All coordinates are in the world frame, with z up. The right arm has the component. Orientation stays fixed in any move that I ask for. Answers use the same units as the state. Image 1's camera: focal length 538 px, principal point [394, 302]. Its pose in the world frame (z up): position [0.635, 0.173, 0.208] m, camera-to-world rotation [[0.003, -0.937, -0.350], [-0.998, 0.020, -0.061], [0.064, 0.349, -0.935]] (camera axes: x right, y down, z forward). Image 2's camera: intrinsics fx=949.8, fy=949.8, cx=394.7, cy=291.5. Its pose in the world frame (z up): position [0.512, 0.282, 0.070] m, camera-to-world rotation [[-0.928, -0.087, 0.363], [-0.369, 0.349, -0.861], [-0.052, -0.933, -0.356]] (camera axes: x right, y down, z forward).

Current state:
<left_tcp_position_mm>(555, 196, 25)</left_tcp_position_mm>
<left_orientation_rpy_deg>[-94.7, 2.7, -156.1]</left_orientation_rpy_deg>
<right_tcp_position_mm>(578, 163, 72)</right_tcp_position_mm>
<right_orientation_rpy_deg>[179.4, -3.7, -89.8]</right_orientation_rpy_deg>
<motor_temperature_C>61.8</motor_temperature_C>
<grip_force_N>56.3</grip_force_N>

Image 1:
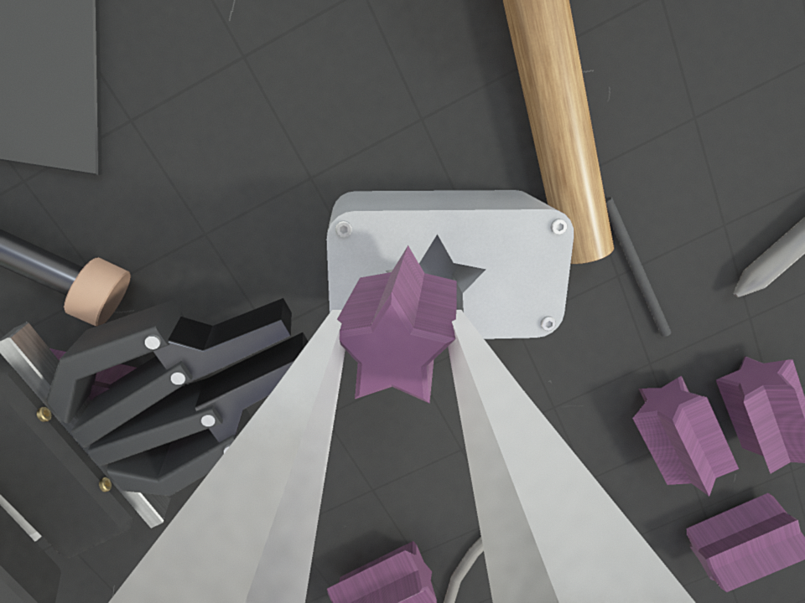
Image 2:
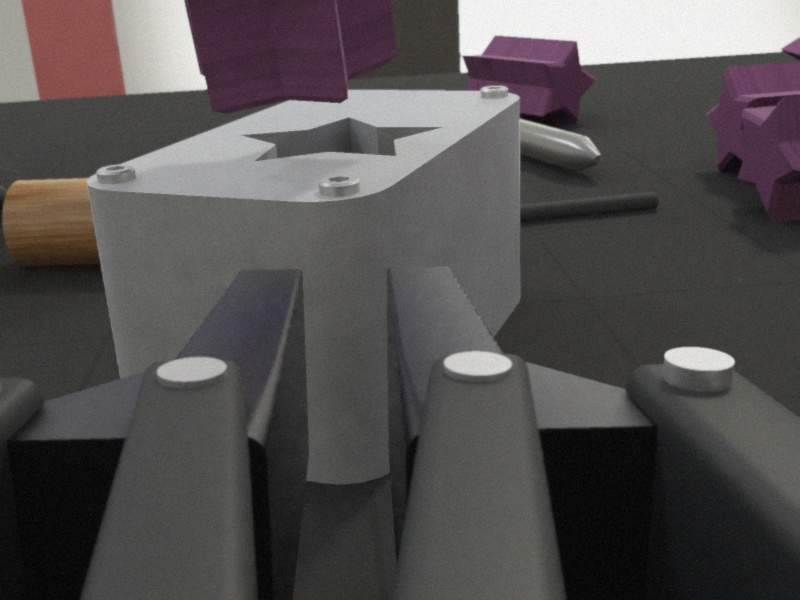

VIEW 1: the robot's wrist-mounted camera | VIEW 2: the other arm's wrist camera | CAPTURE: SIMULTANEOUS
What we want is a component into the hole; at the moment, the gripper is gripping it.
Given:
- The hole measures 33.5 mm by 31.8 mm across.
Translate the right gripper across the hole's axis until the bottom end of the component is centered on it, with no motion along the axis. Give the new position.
(577, 153, 72)
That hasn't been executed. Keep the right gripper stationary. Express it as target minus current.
(0, 0, 0)
